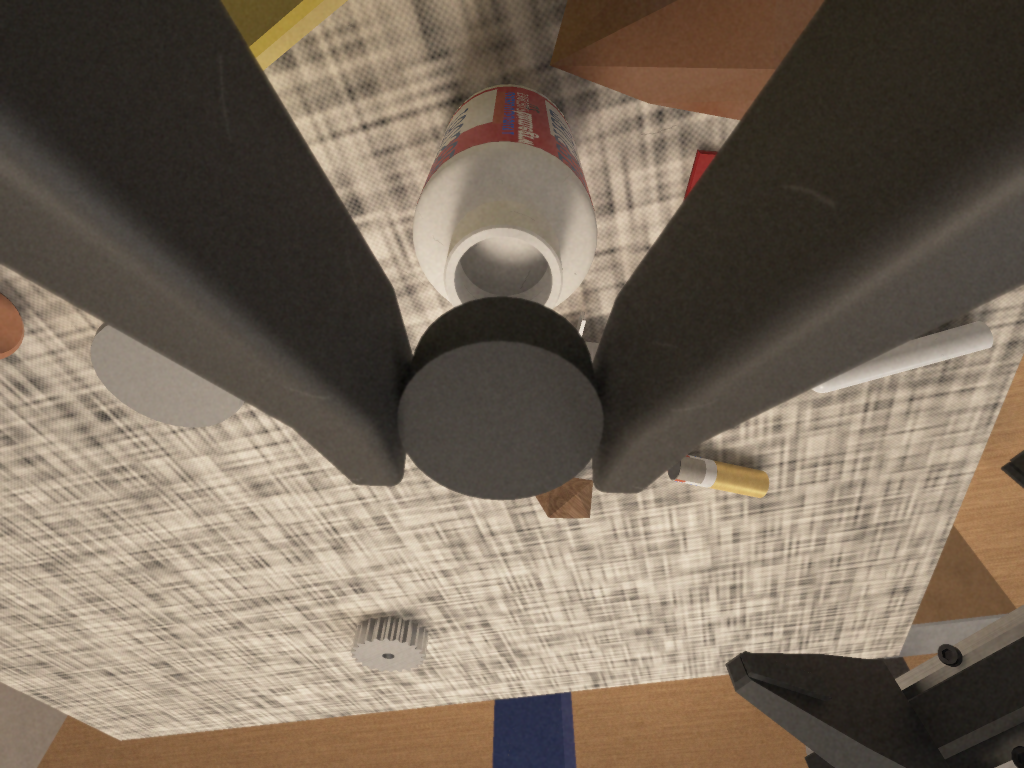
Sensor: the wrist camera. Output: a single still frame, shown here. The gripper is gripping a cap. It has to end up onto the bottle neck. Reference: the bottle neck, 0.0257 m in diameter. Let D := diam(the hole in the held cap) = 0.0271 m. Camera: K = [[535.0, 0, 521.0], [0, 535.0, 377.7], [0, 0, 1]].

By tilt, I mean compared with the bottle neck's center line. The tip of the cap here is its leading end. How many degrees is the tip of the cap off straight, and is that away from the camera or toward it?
4°, away from the camera

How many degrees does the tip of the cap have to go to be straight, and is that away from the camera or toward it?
4°, toward the camera

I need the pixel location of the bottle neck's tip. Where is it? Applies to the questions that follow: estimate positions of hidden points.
(503, 282)

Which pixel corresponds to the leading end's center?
(502, 377)

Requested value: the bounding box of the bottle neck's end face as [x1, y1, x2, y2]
[445, 228, 560, 330]

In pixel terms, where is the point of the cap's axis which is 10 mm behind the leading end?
(501, 414)

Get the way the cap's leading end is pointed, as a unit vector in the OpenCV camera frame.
[-0.01, -0.57, 0.82]

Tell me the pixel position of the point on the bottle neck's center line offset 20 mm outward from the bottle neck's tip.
(501, 335)

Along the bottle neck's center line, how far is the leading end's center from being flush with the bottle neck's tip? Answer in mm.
32 mm

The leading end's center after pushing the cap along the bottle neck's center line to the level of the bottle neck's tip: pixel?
(506, 282)

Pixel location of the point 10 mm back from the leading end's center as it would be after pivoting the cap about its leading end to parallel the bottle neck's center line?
(501, 418)
